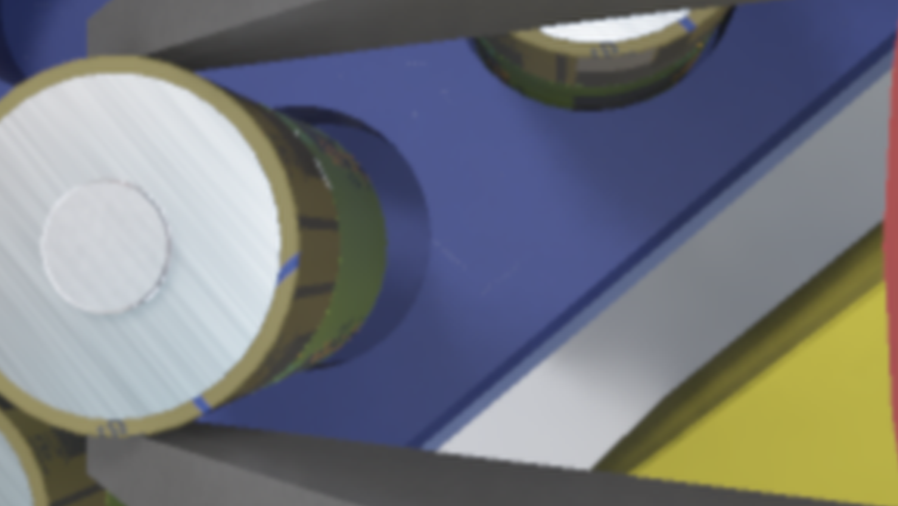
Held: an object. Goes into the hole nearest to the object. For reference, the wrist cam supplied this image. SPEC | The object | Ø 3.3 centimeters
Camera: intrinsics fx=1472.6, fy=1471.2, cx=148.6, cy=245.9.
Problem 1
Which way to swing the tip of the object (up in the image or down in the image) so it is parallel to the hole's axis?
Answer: Down
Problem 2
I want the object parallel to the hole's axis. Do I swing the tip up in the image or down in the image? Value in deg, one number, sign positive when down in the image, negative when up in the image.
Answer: 2
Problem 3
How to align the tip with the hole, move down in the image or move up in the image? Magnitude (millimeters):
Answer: Up, 1 mm
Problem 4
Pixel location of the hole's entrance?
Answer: (296, 237)
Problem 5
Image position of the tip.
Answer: (256, 246)
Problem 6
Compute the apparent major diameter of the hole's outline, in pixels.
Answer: 266 px
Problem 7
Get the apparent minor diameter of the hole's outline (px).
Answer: 261 px
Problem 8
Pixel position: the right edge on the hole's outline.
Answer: (431, 236)
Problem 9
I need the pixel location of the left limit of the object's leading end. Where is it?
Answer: (130, 247)
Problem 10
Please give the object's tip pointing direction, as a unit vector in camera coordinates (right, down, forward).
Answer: [0.28, 0.00, 0.96]
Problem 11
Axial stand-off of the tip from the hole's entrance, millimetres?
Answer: Unclear when looking along the axis: roughly 0 to 15 mm. A look from the side would settle it.
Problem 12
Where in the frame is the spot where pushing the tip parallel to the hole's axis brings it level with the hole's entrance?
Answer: (272, 248)
